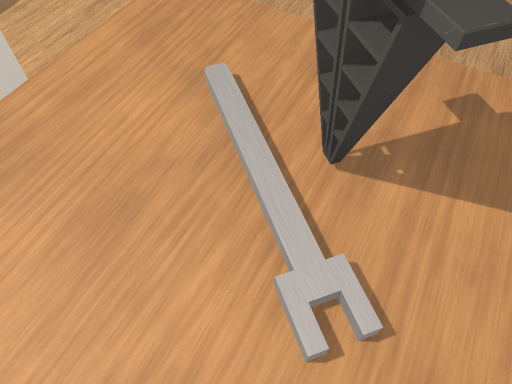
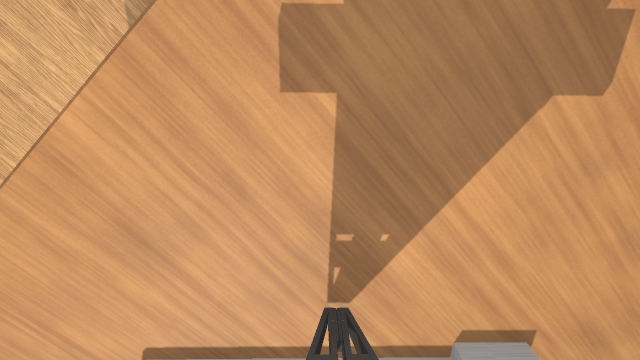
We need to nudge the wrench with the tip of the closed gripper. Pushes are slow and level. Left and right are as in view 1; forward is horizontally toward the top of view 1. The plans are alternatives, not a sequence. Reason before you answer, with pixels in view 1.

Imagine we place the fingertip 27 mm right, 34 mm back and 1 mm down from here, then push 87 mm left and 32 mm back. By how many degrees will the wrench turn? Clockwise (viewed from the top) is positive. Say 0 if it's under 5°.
Center of mass: (270, 187)
Path: (390, 206) to (221, 260)
Looking along the push, its line passes 32 mm left of the center of mass.
Pushing on the left turns it clockwise.
Answer: 26

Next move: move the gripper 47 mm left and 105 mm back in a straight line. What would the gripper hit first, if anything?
Path of the gripper's tip: (331, 156) to (246, 346)
Height above the table: 5 mm to 5 mm
After 43 mm, a finger hits the wrench at (297, 206).
Answer: The wrench

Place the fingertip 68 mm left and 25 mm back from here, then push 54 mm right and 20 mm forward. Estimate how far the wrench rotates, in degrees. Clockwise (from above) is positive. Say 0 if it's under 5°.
Center of mass: (270, 187)
Path: (208, 191) to (306, 163)
Looking along the push, its line passes 9 mm left of the center of mass.
Pushing on the left turns it clockwise.
Answer: 20

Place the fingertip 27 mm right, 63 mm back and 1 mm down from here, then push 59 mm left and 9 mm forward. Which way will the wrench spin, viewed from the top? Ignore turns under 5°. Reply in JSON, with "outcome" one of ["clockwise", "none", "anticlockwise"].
Center of mass: (270, 187)
Path: (401, 258) to (279, 242)
Looking along the push, its line passes 32 mm left of the center of mass.
Pushing on the left turns it clockwise.
Answer: {"outcome": "clockwise"}

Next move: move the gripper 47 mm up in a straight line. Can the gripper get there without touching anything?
Path of the gripper's tip: (331, 156) to (348, 92)
Height above the table: 5 mm to 52 mm
Nothing is in the way.
Answer: Yes
